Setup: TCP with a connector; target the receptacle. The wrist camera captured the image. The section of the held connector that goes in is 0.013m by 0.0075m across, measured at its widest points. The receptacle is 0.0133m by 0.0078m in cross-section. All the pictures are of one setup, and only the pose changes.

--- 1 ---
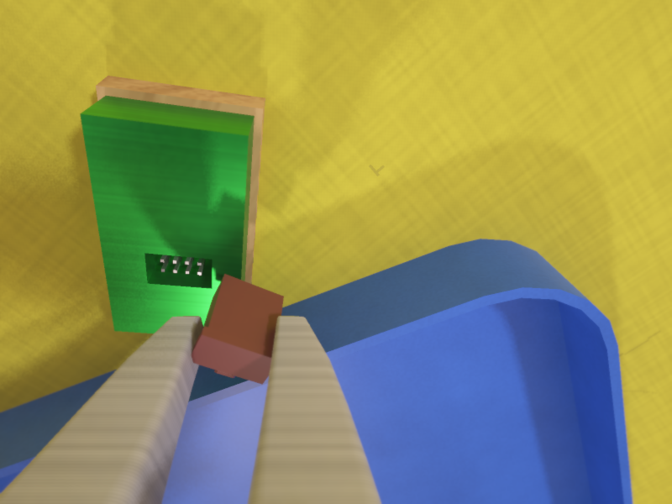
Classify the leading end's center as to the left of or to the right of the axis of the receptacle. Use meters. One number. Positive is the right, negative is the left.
0.0148
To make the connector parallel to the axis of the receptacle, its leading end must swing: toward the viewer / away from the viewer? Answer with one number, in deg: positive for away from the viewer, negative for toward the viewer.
5

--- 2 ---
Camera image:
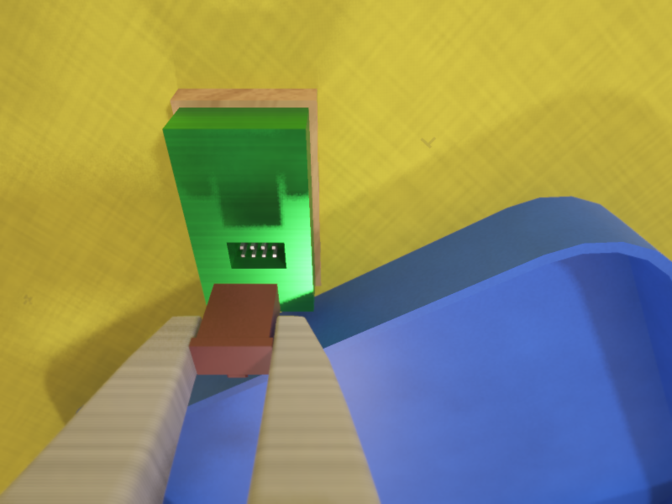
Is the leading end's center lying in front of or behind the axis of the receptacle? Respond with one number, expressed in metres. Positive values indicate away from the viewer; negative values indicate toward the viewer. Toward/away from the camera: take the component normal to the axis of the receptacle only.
0.0000
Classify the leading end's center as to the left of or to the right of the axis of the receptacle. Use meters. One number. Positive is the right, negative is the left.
0.0000
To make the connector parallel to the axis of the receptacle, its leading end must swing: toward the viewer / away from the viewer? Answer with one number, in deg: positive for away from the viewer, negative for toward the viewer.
0

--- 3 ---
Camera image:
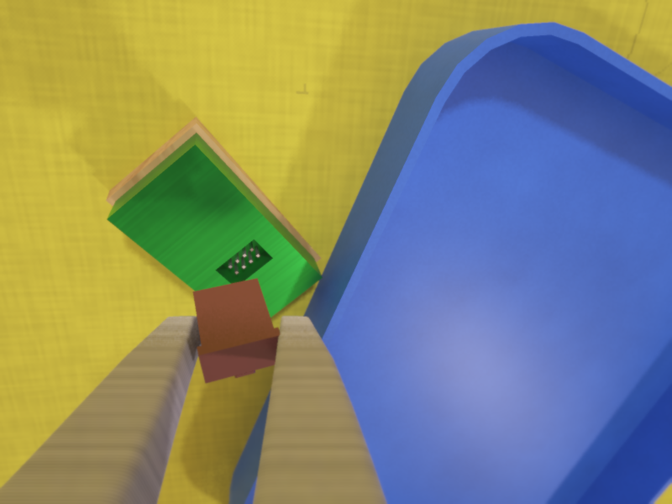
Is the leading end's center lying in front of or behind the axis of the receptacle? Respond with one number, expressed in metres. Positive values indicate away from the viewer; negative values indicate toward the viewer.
-0.0066
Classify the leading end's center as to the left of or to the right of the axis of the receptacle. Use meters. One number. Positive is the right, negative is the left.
-0.0046
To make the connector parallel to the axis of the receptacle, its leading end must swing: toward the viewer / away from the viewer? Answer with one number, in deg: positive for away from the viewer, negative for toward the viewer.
10

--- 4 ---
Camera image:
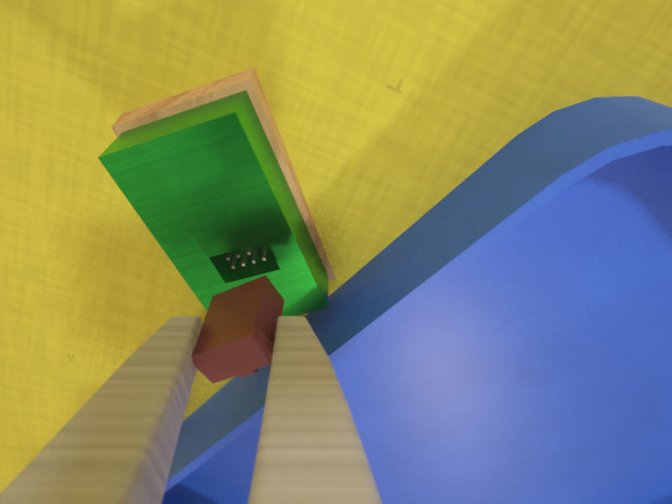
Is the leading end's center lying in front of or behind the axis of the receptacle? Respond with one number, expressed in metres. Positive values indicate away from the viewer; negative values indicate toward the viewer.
0.0034
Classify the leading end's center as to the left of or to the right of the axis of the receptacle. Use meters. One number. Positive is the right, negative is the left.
0.0024
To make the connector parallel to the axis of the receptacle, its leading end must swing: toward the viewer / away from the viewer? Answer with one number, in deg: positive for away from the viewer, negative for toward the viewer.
-2

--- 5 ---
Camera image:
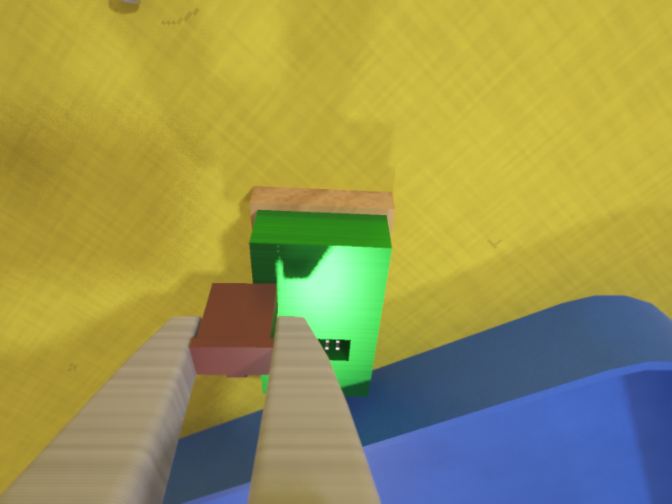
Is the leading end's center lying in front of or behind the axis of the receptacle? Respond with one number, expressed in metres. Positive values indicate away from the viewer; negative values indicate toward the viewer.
-0.0155
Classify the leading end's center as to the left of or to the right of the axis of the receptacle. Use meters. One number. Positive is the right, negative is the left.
-0.0179
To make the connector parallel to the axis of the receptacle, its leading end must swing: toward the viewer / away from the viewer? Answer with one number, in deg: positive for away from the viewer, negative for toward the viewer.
1

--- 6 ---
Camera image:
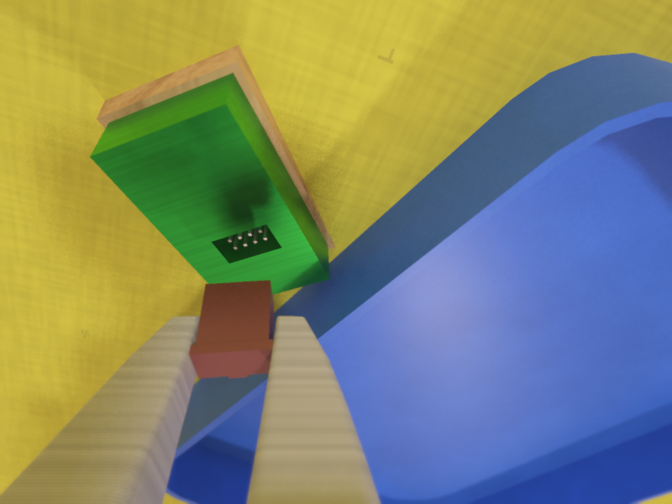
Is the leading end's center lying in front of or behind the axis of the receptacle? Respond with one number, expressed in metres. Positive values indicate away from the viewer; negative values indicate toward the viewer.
0.0032
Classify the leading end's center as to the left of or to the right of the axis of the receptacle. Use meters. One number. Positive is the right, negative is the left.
-0.0001
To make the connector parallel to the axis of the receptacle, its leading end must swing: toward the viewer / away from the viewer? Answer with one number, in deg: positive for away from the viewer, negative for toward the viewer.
-3
